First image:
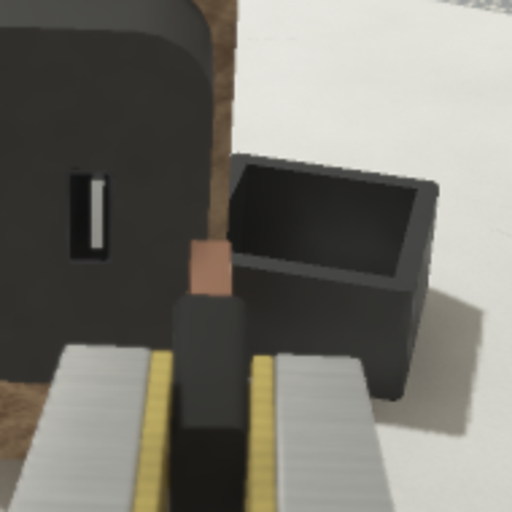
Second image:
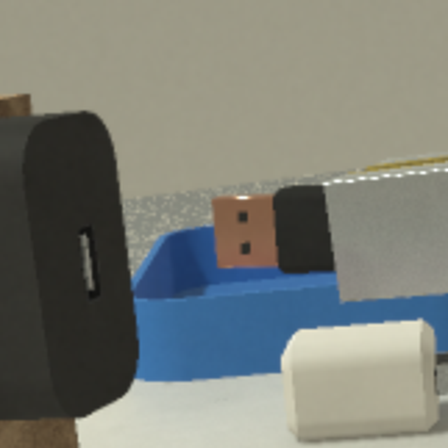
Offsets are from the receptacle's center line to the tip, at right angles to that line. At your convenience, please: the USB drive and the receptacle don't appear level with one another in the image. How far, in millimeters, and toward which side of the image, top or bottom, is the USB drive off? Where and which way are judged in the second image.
Toward the top, 4.3 mm

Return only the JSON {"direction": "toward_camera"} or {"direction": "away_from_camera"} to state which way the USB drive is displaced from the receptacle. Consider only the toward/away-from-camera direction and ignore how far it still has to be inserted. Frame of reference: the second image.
{"direction": "away_from_camera"}

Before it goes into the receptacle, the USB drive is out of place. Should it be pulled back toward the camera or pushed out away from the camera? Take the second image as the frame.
Pulled back

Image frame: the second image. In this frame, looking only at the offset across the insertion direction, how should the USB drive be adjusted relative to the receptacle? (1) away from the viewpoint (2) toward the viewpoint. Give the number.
2
